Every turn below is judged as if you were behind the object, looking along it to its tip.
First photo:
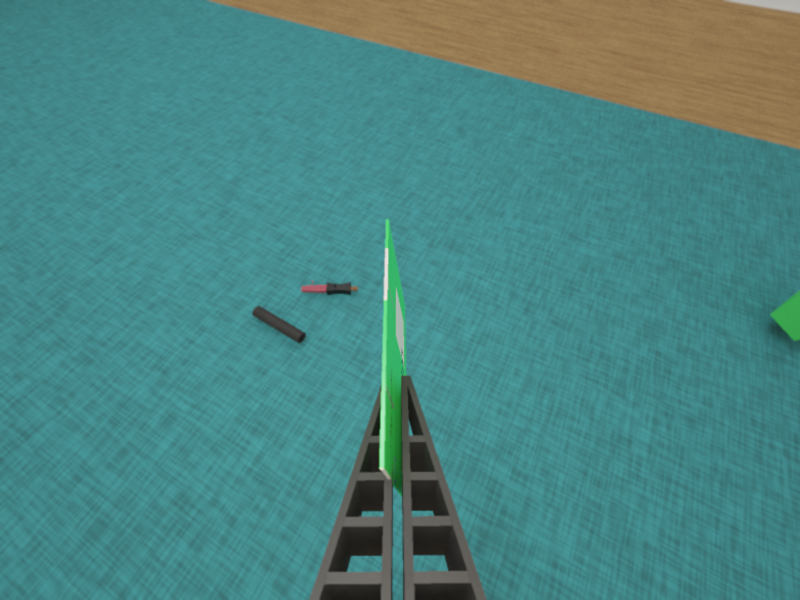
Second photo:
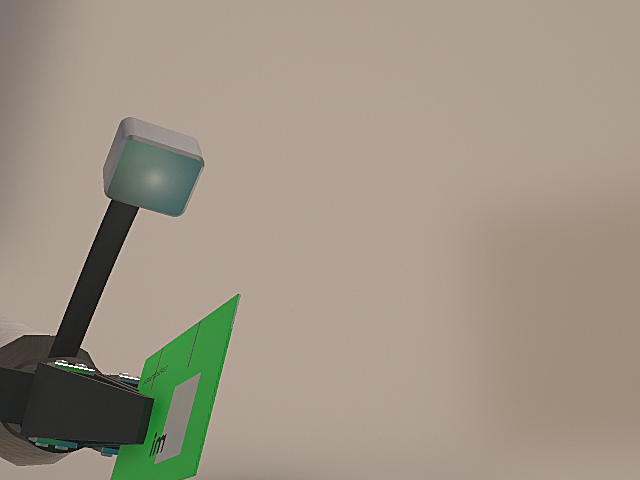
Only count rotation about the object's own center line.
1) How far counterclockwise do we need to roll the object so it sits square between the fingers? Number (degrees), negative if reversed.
-7
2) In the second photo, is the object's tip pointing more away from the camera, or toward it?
toward
